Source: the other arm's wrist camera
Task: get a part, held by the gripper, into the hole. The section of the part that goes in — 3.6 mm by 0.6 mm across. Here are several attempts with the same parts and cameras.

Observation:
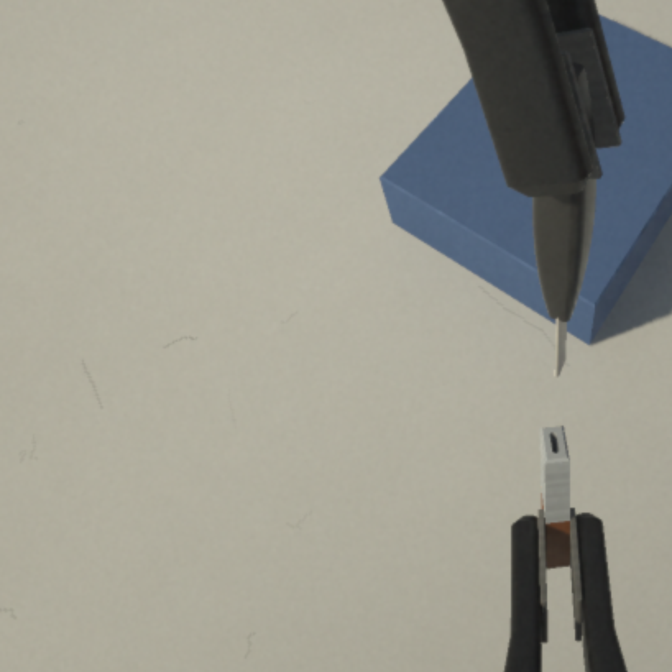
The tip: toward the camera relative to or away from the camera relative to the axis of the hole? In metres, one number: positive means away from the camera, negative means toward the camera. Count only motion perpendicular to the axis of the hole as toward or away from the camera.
0.000

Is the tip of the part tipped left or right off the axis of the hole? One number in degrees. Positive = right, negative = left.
-1

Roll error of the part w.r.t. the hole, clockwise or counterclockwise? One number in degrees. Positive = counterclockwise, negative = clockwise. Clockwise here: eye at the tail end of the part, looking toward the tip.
-27

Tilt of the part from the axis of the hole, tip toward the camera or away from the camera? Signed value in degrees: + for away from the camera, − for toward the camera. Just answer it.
10

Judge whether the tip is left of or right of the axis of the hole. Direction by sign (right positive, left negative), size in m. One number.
0.001

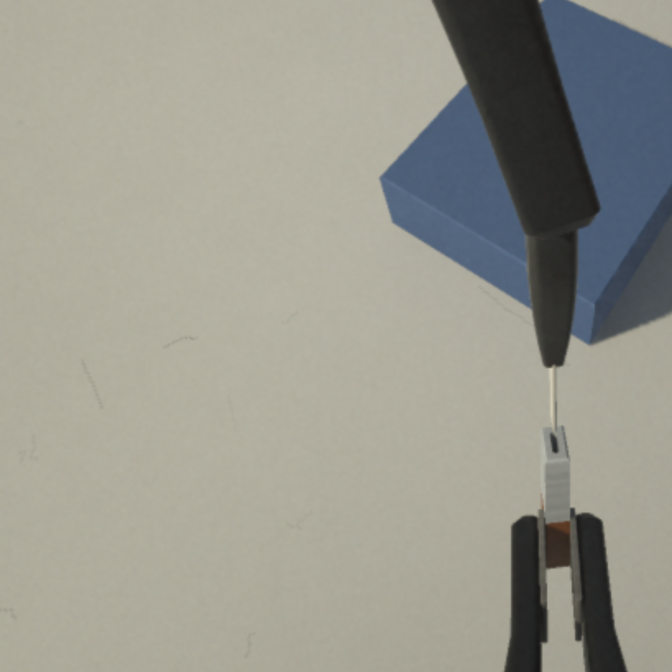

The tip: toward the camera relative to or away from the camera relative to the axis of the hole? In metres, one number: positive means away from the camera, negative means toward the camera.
-0.001

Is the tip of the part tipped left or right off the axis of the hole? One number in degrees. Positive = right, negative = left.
0

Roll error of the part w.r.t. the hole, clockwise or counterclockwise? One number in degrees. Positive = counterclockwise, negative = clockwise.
-1

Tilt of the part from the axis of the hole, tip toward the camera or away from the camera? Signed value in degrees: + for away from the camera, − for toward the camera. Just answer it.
0

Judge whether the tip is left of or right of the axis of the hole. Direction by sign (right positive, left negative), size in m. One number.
0.000

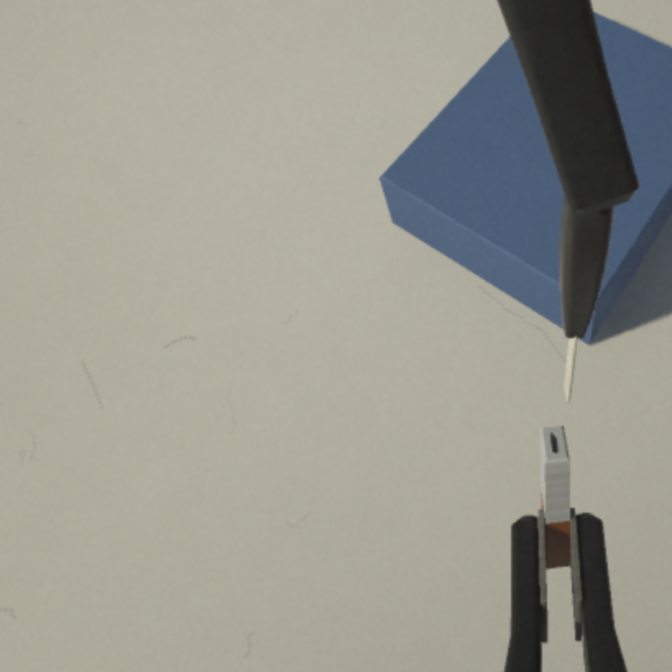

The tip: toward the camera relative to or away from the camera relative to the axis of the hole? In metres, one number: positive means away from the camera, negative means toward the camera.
0.007

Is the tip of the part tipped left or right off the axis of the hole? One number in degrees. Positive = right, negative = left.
-5

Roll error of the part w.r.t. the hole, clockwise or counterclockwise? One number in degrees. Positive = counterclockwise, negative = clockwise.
0

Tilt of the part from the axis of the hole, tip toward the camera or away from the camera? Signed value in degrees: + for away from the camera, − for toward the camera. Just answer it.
-2

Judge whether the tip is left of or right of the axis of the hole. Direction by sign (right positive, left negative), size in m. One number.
0.002

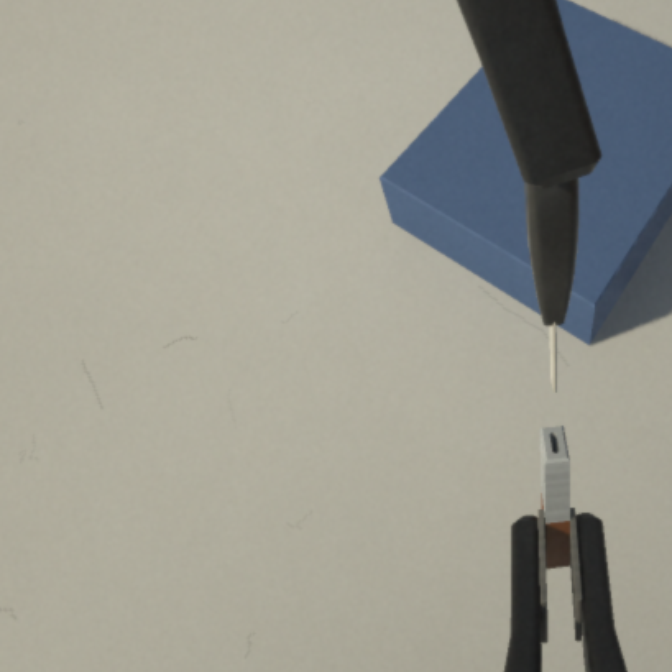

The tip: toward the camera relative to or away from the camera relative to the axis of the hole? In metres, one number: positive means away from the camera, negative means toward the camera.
0.000

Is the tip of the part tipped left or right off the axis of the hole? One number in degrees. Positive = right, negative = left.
0

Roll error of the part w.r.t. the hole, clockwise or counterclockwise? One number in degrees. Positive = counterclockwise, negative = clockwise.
0

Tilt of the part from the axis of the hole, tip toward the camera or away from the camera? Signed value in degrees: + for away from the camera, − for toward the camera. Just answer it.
0

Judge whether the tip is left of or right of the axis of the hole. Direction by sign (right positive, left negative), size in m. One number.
0.000

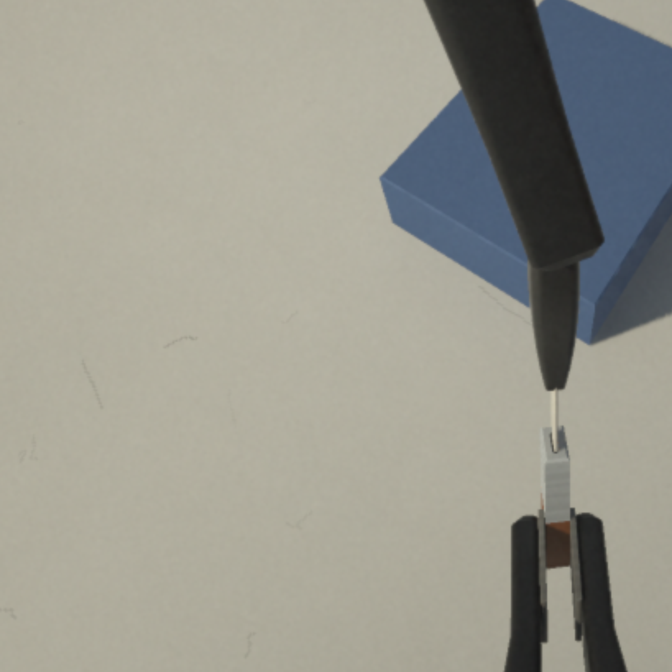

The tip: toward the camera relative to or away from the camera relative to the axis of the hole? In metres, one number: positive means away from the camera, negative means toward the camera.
0.000

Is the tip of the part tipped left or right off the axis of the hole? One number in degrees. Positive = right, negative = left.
0

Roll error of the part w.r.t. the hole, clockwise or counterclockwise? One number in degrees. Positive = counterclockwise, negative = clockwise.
0

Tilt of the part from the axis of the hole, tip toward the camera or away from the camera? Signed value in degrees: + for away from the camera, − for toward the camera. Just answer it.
1

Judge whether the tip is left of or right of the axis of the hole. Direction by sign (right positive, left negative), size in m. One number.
0.000
